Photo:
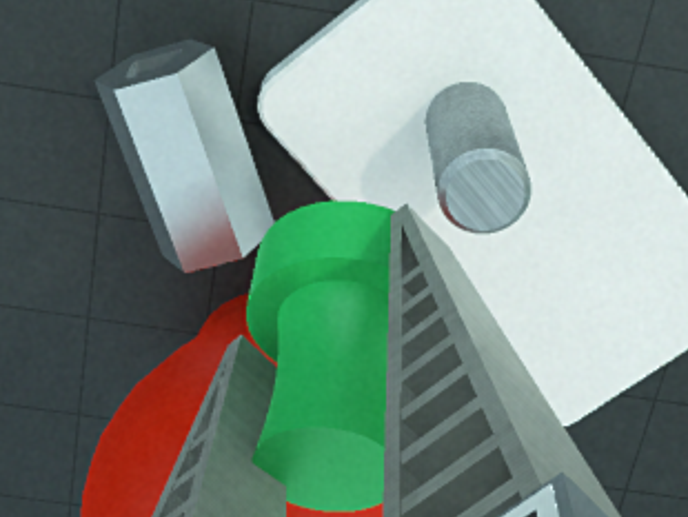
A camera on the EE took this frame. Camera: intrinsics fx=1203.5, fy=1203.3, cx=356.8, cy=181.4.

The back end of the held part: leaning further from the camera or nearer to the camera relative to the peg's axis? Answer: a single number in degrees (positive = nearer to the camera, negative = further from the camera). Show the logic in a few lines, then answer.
Leading end at x=352, y=267
30 mm back along its center line: x=329, y=453
If it were straight, that would be at x=353, y=390
The difference has a component of 68.6 px further from the camera
At about 7.16 px/mm, that's 68.6 / 7.16 = 9.6 mm
Its back end leans asin(9.6 / 30) = 19° that way, so its leading end points nearer to the camera
Answer: -19

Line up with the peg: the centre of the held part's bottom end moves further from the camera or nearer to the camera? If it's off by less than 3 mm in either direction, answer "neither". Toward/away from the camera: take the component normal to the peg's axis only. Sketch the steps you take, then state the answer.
Leading end at x=352, y=267, peg at x=485, y=195
Gap along the axis ≈ 30.6 mm
Pushed straight on, it lands at x=351, y=176
Its miss has a component of 36.3 px nearer to the camera
Scale that way ≈ 5.65 px/mm
Offset = 36.3 / 5.65 = 6.4 mm
Answer: Further

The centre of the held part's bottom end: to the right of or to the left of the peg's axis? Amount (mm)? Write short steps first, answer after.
Leading end at x=352, y=267, peg at x=485, y=195
Gap along the axis ≈ 30.6 mm
Pushed straight on, it lands at x=351, y=176
Its miss has a component of 130.0 px to the left
Scale that way ≈ 6.22 px/mm
Offset = 130.0 / 6.22 = 20.9 mm
Answer: Left, 20.9 mm

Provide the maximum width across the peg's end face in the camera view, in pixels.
79 px

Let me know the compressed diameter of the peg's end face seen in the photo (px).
70 px

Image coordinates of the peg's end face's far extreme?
x=489, y=230

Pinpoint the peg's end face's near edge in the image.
x=481, y=159

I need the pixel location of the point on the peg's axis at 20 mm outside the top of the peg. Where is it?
x=499, y=252

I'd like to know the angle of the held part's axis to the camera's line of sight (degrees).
48 degrees

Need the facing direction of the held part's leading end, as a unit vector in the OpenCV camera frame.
[0.09, -0.69, 0.72]

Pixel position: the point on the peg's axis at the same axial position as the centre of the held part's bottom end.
x=508, y=287
